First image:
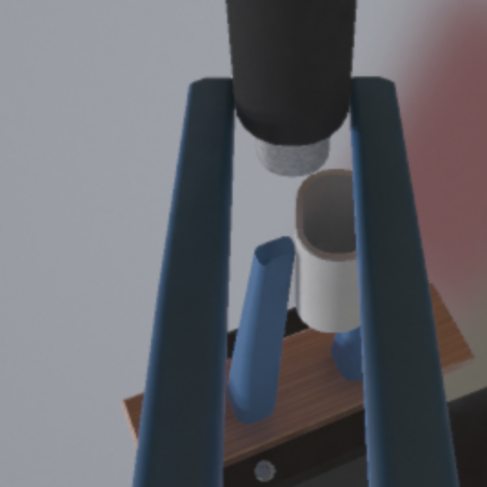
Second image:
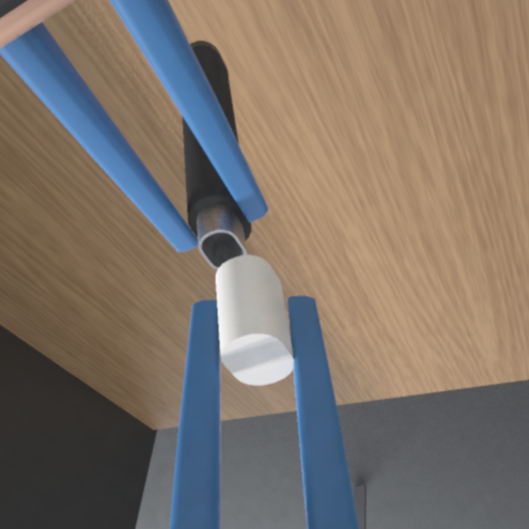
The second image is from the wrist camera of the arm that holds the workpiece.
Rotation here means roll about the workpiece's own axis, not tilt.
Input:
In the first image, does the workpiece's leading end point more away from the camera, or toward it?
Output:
toward
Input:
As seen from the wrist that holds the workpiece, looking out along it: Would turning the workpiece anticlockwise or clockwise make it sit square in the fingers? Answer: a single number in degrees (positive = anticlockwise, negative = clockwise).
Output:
-24
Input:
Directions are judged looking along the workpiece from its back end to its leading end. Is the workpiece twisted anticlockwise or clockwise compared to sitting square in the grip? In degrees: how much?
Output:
anticlockwise, 24°
